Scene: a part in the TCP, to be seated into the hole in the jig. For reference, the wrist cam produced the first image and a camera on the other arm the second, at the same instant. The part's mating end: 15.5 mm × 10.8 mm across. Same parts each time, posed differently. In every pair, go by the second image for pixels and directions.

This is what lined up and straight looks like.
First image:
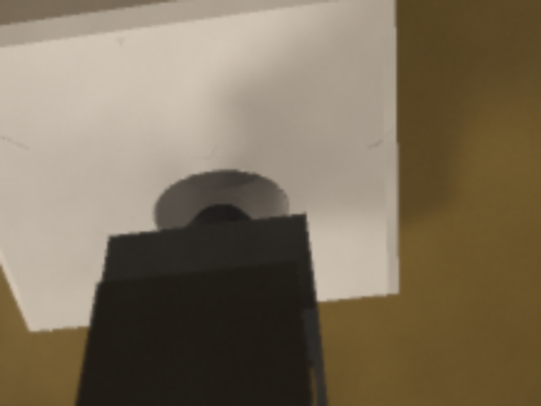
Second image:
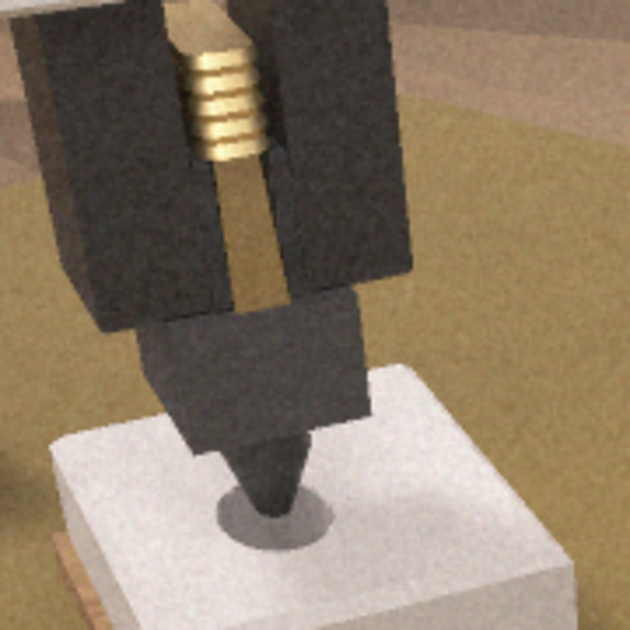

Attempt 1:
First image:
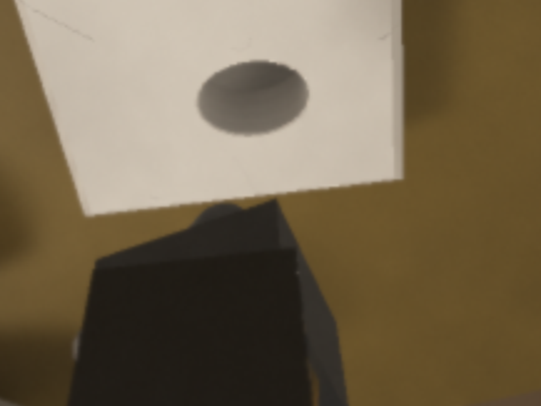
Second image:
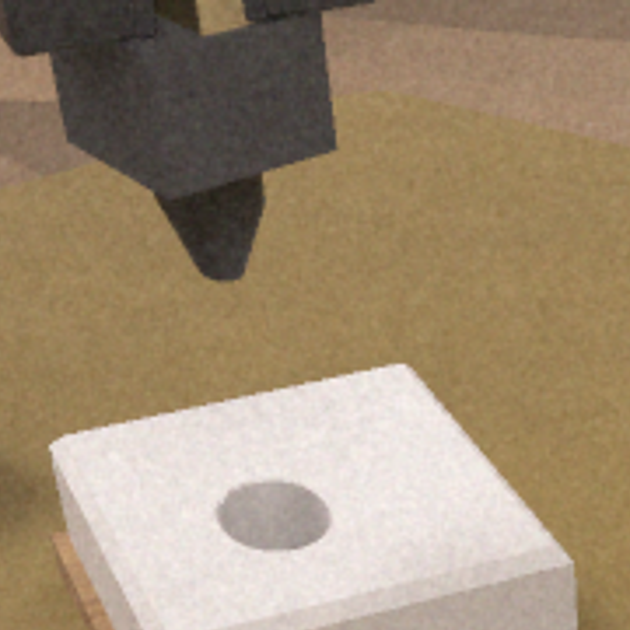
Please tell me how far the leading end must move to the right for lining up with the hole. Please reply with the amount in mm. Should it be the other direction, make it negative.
1.6
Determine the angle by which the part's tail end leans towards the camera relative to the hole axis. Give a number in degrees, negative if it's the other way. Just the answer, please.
0
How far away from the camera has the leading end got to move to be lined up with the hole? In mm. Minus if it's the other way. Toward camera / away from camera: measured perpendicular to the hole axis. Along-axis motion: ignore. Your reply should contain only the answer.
-5.0
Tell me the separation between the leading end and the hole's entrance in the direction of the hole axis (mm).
28.7 mm
